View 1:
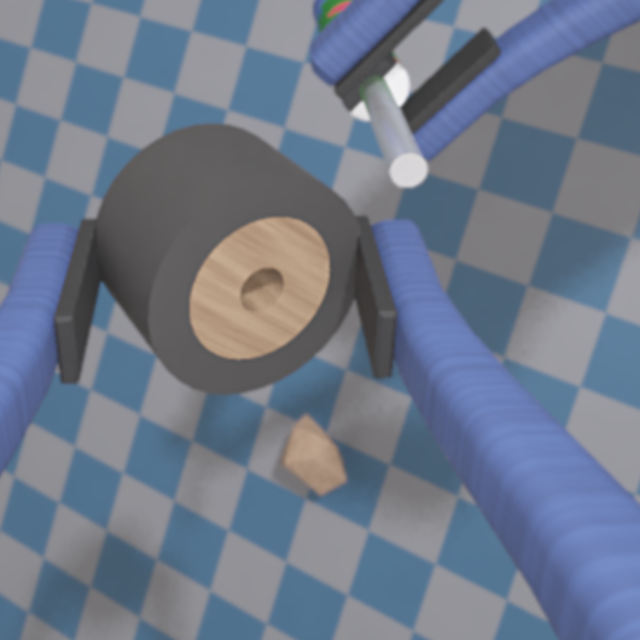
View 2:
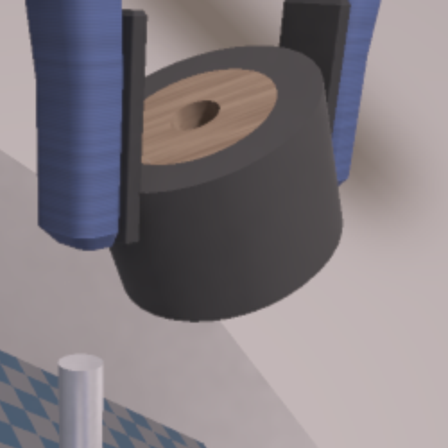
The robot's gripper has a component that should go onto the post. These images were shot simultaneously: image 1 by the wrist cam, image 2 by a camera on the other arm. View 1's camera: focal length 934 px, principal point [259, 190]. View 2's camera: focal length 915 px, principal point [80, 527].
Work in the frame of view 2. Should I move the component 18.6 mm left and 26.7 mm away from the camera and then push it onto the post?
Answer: Not yet. That move goes the wrong way. Swing the component's back end 17° right and 20° away from the camera, pivoting on its leading end. Shift the component 18.6 mm left and 26.7 mm toward the camera. Then guide it straight on.

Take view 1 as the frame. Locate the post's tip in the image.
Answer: [408, 170]

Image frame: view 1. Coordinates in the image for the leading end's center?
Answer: [194, 223]

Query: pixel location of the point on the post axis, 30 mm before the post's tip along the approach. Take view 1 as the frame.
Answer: [453, 275]

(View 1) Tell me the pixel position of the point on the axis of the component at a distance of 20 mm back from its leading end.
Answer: [260, 288]

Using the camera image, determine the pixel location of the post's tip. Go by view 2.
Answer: [80, 362]

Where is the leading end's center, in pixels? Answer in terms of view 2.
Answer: [228, 250]

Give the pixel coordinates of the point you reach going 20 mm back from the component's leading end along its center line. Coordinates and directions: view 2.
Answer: [195, 118]

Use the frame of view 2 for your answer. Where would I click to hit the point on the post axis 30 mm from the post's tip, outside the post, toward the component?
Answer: [81, 91]

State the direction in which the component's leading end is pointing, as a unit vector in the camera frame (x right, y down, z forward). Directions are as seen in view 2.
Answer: [0.33, 0.60, 0.73]

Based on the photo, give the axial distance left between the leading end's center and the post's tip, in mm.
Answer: 6.8 mm

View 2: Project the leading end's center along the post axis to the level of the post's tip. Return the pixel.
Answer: [224, 297]

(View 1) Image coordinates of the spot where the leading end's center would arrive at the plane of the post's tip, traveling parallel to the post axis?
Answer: [195, 202]

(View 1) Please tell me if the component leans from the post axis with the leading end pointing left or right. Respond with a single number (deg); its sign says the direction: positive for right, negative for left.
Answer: -26
